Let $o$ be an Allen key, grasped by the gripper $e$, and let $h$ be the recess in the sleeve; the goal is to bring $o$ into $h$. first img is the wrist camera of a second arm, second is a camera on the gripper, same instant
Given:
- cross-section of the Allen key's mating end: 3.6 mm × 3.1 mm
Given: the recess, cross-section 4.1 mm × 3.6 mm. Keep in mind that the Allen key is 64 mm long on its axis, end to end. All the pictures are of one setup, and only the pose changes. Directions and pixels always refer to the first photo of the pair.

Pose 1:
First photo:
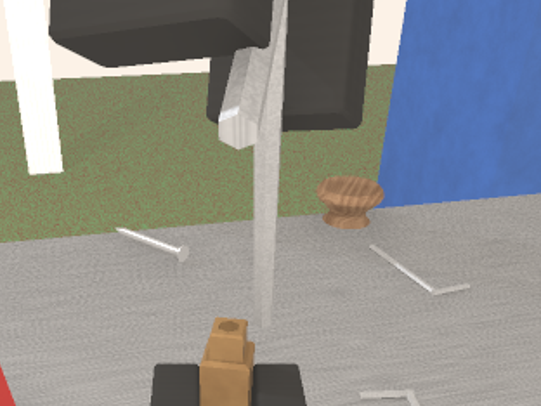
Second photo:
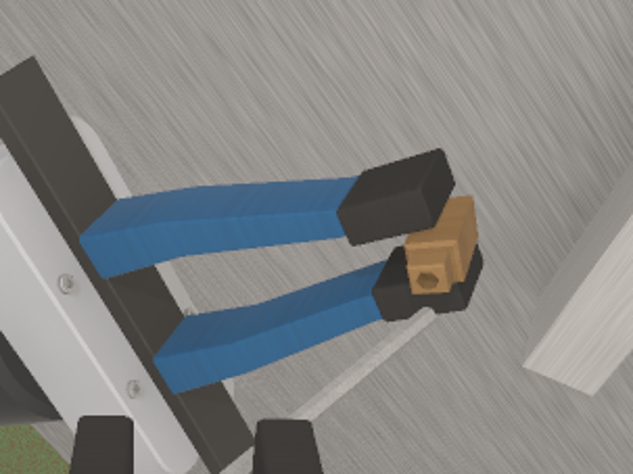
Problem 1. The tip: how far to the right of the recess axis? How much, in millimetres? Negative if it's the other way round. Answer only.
6

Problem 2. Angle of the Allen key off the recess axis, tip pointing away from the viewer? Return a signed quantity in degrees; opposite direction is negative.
27

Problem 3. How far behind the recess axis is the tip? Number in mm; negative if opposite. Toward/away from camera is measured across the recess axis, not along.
-1

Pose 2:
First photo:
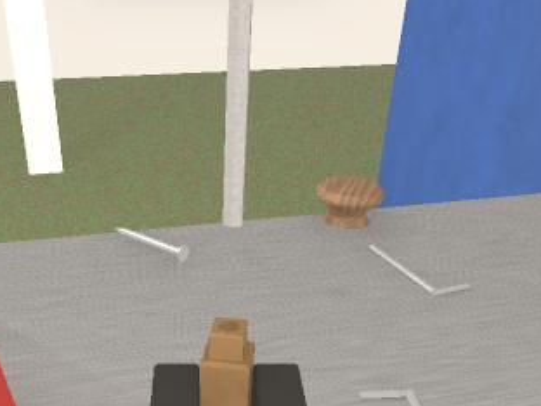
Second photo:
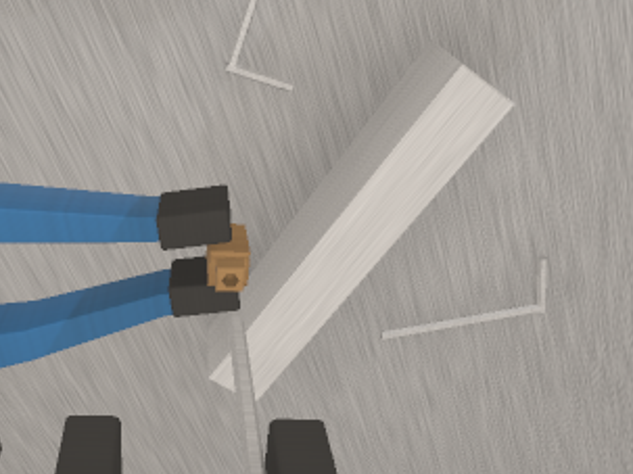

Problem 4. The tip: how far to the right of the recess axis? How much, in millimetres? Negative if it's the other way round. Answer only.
0

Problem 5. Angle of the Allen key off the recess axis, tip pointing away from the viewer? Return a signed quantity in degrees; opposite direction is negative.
0

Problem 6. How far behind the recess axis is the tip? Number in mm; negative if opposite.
0
